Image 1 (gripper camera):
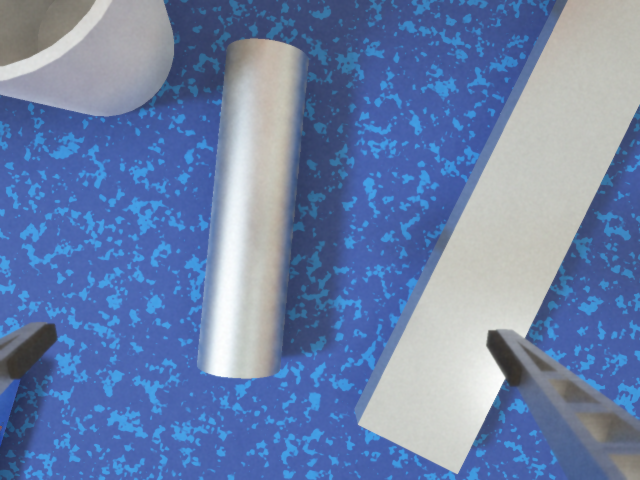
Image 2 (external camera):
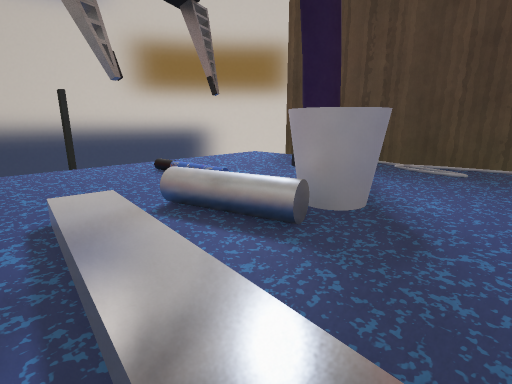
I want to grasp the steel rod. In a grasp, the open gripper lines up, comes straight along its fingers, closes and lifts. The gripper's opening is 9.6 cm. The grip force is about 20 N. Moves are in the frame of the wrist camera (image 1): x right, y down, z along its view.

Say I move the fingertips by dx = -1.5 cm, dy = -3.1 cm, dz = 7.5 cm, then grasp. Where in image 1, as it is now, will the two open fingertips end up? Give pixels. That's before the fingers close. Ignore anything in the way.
[122, 211] and [378, 215]

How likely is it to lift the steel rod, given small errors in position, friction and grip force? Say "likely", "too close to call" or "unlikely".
too close to call

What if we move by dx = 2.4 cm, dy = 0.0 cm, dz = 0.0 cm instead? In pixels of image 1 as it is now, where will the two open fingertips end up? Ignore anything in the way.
[166, 330] and [594, 337]

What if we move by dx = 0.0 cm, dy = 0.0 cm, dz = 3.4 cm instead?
[119, 309] and [447, 314]
